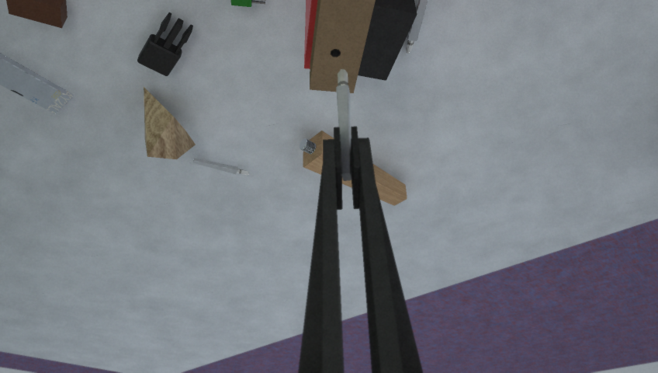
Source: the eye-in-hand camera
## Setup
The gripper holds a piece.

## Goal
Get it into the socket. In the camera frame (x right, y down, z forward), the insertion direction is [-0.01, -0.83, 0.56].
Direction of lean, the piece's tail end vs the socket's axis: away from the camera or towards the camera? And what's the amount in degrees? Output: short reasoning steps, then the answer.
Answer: Tip at (342, 71)
50 mm back along its center line: (346, 176)
If it were straight, that would be at (346, 176)
The difference has a component of 0.0 px towards the camera
At about 1.78 px/mm, that's 0.0 / 1.78 = 0.0 mm
Its tail end leans asin(0.0 / 50) = 0° that way
Answer: 0 deg

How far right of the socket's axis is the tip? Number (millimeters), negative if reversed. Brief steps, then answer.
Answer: Tip at (342, 71), socket at (335, 53)
Gap along the axis ≈ 11.6 mm
Pushed straight in, it lands at (341, 51)
Its miss has a component of 6.3 px right
Scale that way ≈ 2.5 px/mm
Offset = 6.3 / 2.5 = 2.5 mm
Answer: 2.5
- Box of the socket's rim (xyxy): [330, 48, 340, 57]
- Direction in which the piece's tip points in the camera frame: [-0.01, -0.83, 0.56]
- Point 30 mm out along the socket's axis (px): (337, 107)
